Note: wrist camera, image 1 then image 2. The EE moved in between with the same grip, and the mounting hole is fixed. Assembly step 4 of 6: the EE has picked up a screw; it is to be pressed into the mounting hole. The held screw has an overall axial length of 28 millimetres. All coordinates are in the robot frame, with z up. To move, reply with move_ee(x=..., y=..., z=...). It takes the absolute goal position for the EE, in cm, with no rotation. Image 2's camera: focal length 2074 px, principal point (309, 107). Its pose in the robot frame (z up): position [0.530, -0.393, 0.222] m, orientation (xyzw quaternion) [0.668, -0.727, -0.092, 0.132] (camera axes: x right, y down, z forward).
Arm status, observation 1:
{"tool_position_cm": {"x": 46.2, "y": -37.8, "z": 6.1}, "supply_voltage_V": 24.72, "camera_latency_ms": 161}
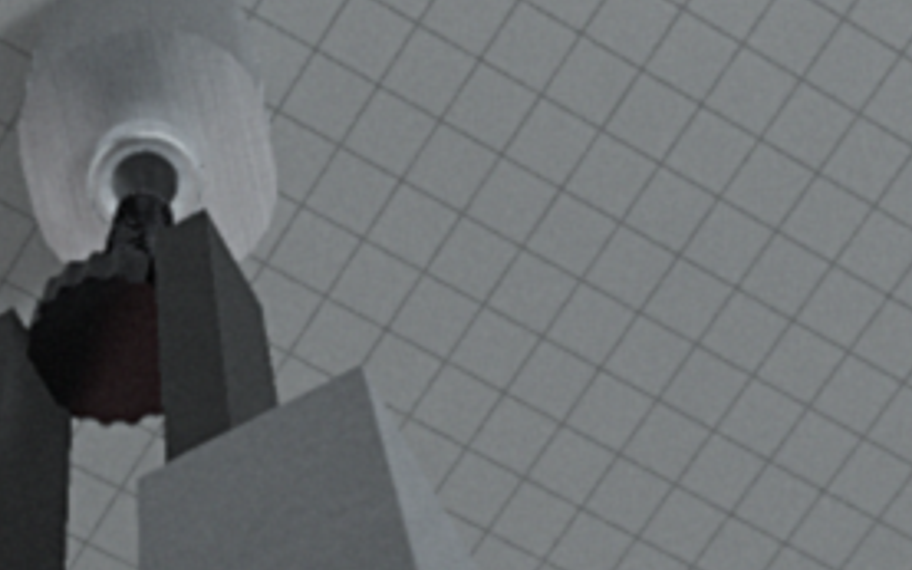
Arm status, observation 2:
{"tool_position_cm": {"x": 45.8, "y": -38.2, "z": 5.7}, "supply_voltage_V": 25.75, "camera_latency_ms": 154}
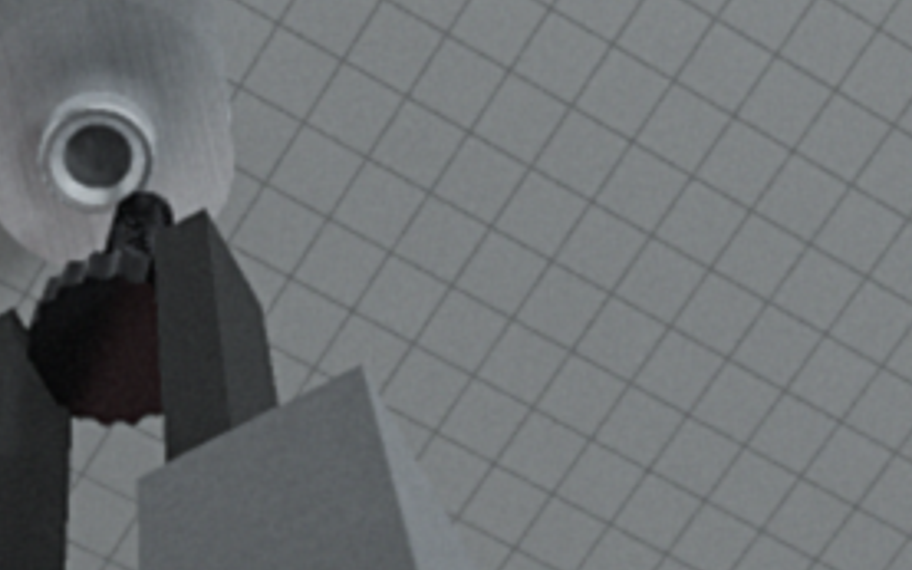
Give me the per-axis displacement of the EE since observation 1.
{"x": -0.4, "y": -0.4, "z": -0.4}
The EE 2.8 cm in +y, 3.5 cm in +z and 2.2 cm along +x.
move_ee(x=48.0, y=-35.4, z=9.2)
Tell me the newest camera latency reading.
154 ms
